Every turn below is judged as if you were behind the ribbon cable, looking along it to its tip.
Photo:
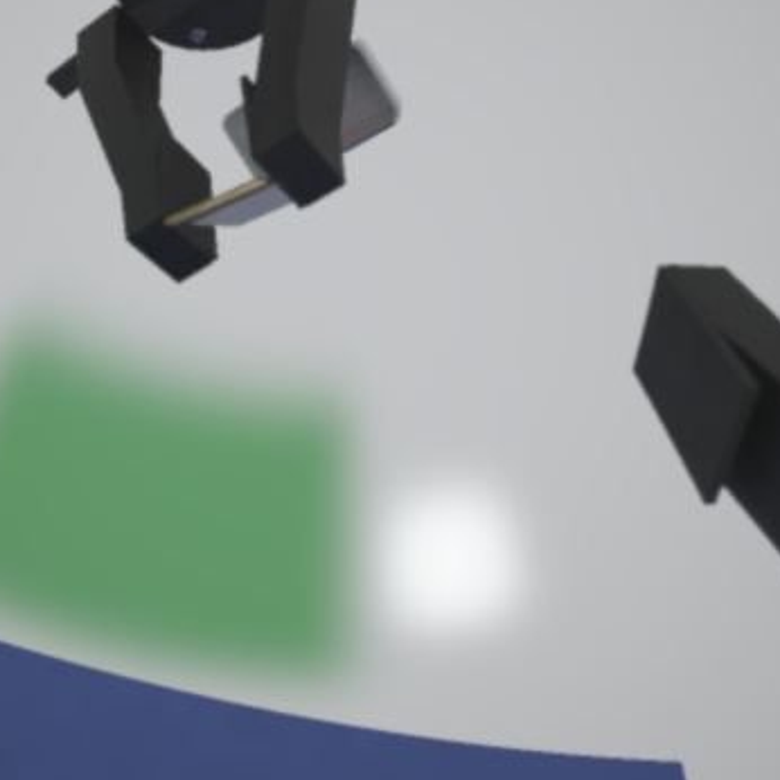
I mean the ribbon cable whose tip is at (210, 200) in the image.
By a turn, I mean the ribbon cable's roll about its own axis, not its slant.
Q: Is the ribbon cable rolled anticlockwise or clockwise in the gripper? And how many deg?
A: 7° anticlockwise
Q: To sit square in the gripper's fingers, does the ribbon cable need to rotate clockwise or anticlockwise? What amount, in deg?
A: 7° clockwise
